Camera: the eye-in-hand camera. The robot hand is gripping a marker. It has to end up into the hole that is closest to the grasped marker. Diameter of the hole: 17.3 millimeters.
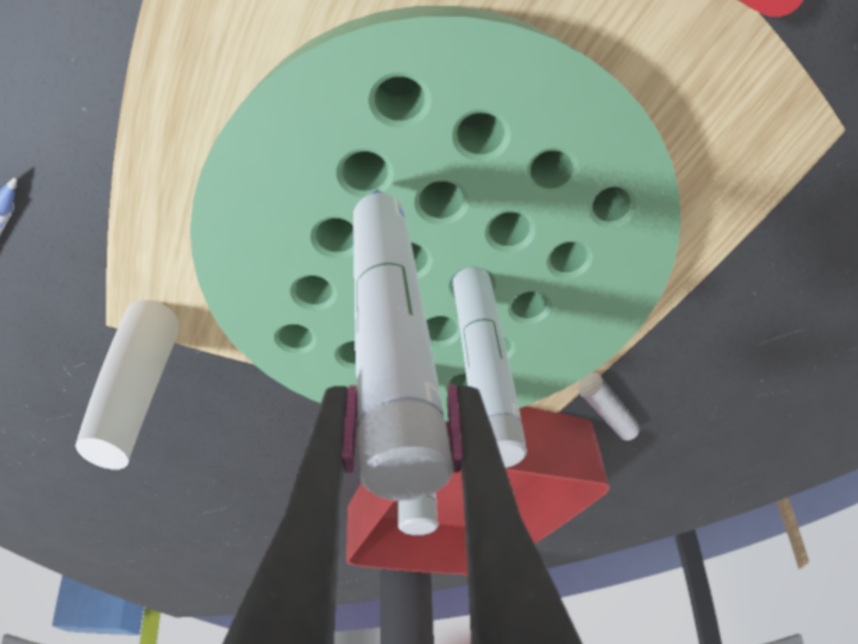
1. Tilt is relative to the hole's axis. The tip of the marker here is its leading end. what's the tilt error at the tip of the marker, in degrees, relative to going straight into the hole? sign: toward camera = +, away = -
-5°

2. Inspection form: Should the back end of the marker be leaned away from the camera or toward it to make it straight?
The back end should be leaned 5° away from the camera.

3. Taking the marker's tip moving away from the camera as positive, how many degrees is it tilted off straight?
5°

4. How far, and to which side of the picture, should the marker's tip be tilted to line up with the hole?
3° to the right

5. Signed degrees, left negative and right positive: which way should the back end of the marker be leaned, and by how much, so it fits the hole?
-3°

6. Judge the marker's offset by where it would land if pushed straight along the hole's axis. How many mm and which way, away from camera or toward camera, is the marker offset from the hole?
3.7 mm away from the camera.

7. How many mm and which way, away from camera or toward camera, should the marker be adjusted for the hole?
3.7 mm toward the camera.

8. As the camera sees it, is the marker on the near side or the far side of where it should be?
the far side

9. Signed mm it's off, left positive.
-4.8 mm

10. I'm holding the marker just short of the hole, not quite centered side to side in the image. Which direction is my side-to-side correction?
Leftward.
